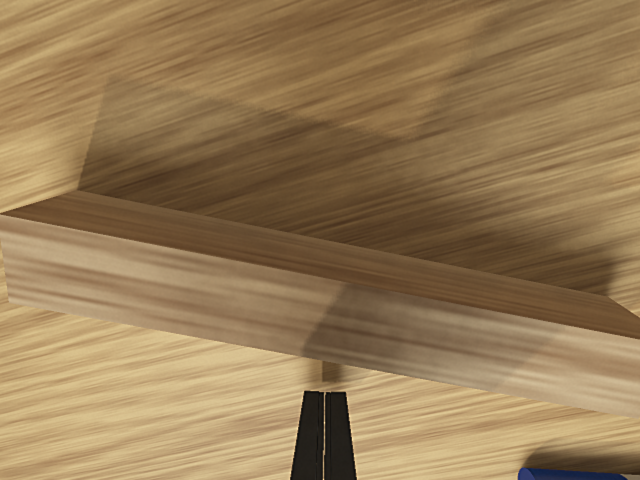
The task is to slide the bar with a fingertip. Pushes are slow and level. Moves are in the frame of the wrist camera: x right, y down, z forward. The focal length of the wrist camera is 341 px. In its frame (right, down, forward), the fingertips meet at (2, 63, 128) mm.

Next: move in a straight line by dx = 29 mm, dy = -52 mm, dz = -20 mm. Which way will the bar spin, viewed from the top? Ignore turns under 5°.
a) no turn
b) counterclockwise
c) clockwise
b

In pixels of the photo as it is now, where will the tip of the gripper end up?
(416, 275)
